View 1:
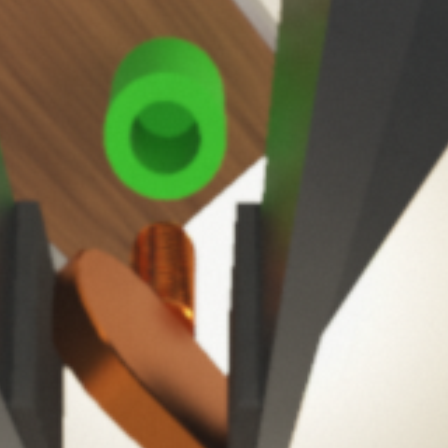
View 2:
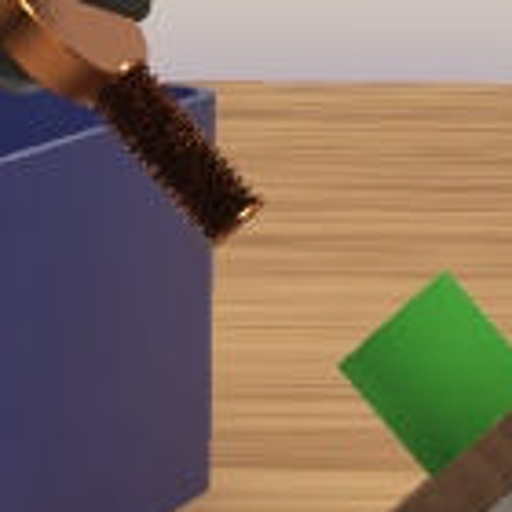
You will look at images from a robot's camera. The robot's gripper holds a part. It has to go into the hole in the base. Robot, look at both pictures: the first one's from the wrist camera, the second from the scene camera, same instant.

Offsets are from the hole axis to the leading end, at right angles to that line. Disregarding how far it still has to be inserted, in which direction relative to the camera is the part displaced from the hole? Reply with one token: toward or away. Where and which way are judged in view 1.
away
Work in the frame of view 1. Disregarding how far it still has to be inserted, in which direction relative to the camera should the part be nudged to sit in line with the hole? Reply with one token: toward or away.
toward
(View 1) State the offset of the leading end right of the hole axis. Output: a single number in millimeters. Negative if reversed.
1
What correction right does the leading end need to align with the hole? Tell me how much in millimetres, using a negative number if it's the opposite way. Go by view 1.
-1
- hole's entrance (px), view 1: [165, 138]
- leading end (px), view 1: [164, 252]
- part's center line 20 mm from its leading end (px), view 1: [161, 332]
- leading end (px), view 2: [238, 226]
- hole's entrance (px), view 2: [391, 318]
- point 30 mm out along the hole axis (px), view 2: [206, 102]
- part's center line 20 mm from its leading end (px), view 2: [115, 81]
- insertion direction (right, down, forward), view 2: [0.66, 0.74, -0.13]
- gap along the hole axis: 18 mm
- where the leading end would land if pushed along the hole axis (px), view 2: [348, 355]
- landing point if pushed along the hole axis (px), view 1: [167, 195]
